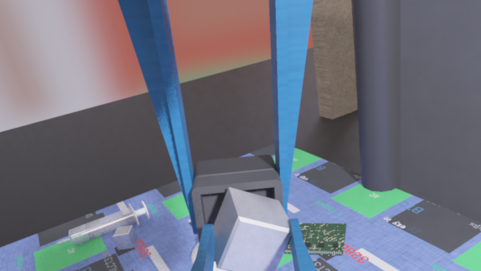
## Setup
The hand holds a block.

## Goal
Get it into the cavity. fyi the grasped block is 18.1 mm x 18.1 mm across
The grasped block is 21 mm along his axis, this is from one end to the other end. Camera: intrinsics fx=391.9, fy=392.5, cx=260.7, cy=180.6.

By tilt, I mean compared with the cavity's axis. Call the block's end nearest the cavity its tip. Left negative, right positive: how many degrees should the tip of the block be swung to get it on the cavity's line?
6°
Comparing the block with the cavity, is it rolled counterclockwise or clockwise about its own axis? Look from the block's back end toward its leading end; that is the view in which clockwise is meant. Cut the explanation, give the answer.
Clockwise
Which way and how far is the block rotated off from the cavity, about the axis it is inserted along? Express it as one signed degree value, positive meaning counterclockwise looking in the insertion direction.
-25°
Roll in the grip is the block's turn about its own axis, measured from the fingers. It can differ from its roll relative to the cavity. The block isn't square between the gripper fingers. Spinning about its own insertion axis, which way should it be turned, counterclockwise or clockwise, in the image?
counterclockwise
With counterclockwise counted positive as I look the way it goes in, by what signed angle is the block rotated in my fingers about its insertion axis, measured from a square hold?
-26°
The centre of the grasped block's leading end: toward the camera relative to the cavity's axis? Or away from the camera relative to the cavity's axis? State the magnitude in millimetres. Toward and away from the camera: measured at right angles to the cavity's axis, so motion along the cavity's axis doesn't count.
Toward, 4 mm
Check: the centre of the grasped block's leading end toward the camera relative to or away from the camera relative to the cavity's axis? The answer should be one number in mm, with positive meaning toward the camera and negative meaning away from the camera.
4
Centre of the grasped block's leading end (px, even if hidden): (244, 215)
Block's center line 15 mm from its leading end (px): (252, 240)
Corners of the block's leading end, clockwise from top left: (229, 188), (274, 200), (257, 240), (213, 230)
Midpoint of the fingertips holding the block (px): (251, 229)
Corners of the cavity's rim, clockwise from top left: (200, 194), (274, 187), (277, 248), (208, 256)
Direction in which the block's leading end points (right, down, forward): [-0.21, -0.42, 0.88]
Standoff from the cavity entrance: 2 mm
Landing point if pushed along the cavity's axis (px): (243, 213)
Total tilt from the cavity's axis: 6°
